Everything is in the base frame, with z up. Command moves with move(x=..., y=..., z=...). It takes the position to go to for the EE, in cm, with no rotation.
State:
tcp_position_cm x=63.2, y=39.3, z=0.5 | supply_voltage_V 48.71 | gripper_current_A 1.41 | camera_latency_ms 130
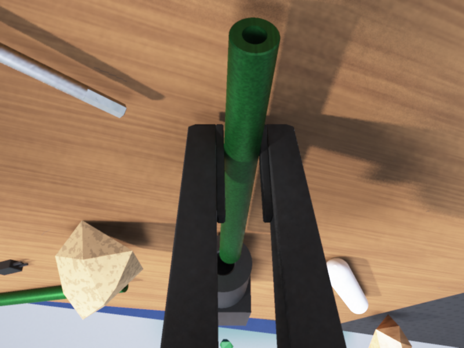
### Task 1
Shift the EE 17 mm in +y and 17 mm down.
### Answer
move(x=63.2, y=41.0, z=-1.2)

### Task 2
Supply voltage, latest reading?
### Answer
48.71 V
